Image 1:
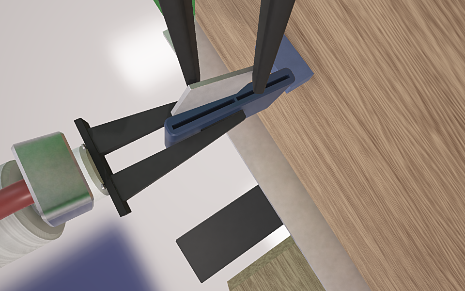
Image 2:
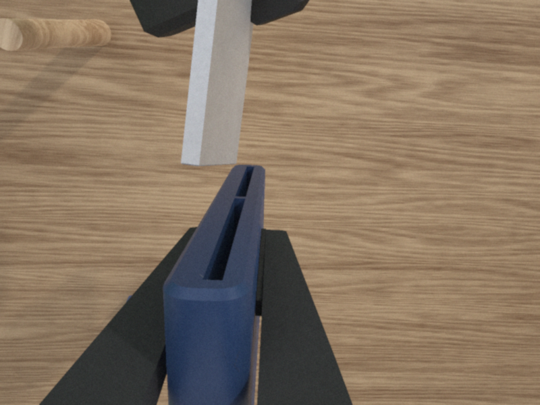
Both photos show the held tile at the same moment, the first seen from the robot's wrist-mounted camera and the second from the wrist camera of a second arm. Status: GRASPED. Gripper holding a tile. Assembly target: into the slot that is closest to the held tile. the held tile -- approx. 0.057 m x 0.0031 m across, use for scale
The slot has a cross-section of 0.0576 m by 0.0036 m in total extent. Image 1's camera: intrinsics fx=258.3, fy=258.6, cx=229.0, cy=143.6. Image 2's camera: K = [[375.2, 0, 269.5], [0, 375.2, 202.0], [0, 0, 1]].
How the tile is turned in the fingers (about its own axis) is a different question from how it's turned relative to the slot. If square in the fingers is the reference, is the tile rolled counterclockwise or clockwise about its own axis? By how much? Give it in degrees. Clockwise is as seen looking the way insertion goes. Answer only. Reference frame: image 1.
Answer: counterclockwise, 27°
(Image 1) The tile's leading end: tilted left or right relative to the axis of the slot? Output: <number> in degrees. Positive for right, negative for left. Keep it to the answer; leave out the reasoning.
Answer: -10
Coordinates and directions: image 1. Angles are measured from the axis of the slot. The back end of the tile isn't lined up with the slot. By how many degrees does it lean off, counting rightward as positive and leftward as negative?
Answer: +10°
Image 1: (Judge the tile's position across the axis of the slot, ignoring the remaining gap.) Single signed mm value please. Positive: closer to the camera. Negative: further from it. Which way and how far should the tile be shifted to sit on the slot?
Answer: 2.0
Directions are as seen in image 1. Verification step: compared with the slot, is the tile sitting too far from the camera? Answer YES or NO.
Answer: YES
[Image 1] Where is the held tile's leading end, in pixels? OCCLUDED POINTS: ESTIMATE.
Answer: [205, 102]
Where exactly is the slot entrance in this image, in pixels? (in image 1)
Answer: [204, 113]
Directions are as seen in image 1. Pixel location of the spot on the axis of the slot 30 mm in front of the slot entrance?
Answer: [211, 98]
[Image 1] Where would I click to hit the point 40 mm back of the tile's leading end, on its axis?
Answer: [227, 79]
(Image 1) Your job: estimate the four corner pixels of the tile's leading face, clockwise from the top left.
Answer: [170, 112], [235, 90], [236, 93], [172, 116]
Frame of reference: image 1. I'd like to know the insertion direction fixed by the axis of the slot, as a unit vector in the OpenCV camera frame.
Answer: [-0.24, 0.23, 0.94]
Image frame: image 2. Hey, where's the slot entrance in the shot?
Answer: [230, 227]
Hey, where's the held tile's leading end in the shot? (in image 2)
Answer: [217, 164]
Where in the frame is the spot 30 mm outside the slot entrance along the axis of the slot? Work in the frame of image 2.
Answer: [231, 106]
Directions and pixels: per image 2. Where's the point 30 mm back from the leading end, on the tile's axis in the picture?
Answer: [232, 36]
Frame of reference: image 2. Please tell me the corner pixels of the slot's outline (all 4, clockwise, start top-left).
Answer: [234, 198], [245, 198], [222, 280], [202, 279]
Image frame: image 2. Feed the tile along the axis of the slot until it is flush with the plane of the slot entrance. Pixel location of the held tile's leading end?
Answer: [217, 227]
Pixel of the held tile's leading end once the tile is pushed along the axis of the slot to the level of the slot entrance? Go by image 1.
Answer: [202, 109]
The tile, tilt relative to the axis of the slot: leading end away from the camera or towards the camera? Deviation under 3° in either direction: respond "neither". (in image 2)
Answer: towards
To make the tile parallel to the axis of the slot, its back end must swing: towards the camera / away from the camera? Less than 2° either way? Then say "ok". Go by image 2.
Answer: towards
